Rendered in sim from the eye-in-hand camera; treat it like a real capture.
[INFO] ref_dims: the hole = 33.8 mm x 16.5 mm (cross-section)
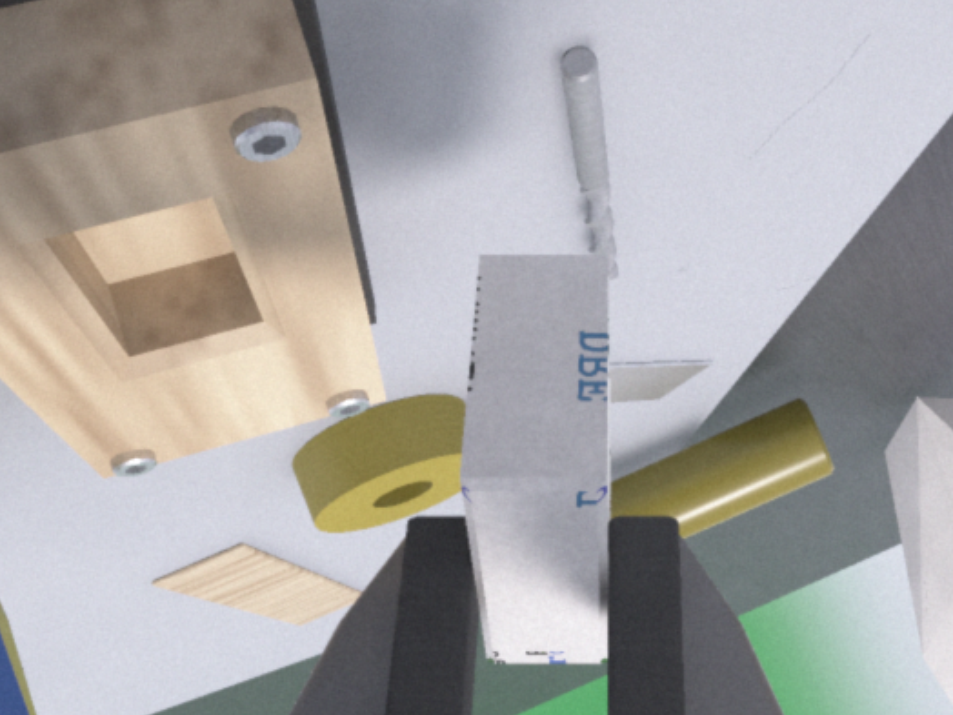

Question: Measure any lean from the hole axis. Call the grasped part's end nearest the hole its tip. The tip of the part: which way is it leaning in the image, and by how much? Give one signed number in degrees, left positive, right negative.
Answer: -18°

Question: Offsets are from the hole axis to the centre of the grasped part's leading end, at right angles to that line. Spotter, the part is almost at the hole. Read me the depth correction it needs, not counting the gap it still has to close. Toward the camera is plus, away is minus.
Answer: +3.2 mm

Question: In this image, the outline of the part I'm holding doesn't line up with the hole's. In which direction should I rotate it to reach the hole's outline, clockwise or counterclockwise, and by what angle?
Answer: Clockwise, 2°.

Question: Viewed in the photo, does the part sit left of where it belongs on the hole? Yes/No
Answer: No

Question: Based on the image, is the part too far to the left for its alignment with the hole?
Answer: No

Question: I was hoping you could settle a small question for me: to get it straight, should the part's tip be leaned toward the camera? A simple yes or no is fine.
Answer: Yes
